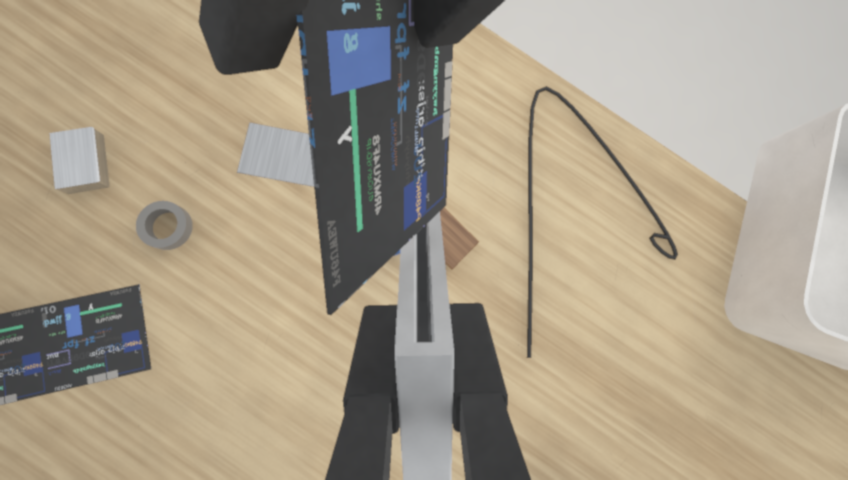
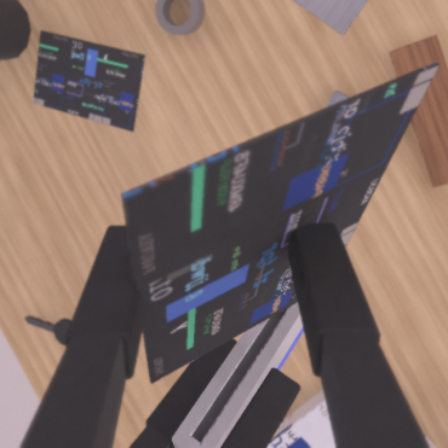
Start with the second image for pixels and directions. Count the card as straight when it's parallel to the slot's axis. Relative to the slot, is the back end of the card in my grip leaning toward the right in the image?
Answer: Yes
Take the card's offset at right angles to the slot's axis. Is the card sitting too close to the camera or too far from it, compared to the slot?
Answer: Too far
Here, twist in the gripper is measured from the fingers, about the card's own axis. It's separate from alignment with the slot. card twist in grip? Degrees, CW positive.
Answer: -29.5°
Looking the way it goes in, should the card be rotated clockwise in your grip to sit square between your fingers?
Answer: Yes
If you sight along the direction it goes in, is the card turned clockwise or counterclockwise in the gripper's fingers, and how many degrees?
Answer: Counterclockwise, 29.5 degrees
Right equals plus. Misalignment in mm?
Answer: -5 mm
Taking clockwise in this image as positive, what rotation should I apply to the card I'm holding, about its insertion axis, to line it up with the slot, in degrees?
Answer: -25.1°
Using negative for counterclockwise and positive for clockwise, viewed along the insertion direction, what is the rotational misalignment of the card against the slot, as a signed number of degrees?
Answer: +25.1°
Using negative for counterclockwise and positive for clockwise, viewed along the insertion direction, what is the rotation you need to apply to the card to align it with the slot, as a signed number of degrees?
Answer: -25.1°
